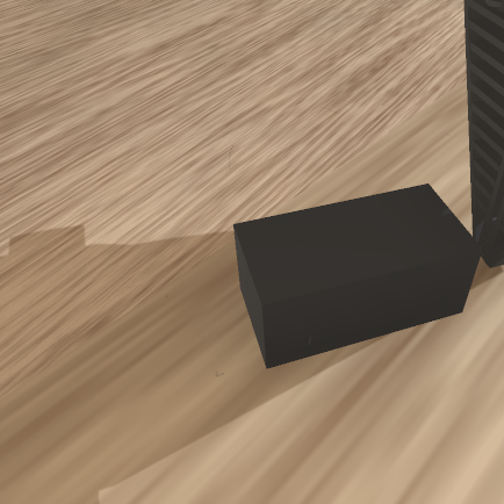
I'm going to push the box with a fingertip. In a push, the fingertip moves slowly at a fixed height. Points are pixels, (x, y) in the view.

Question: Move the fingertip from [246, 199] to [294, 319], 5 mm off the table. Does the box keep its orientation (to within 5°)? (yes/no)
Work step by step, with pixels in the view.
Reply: In the view, it goes mostly down.
The center of mass is at [352, 270]. Projected to the push's height, it's at [350, 288].
The push's line passes left of the center of mass.
Pushing down, left of the center of mass, turns it counterclockwise.
Answer: no
